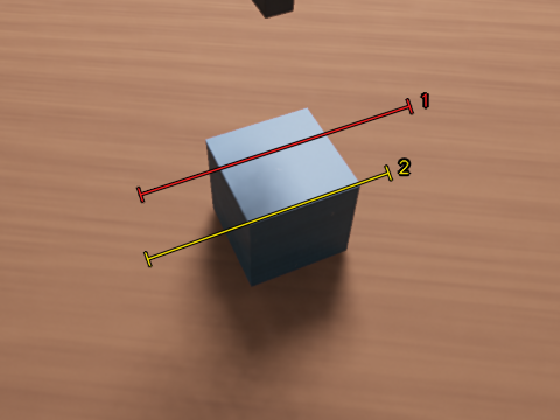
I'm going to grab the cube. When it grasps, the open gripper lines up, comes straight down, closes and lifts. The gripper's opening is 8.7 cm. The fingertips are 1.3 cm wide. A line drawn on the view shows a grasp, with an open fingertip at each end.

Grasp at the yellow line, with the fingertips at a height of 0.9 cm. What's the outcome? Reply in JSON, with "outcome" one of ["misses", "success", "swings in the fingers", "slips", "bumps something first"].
{"outcome": "success"}
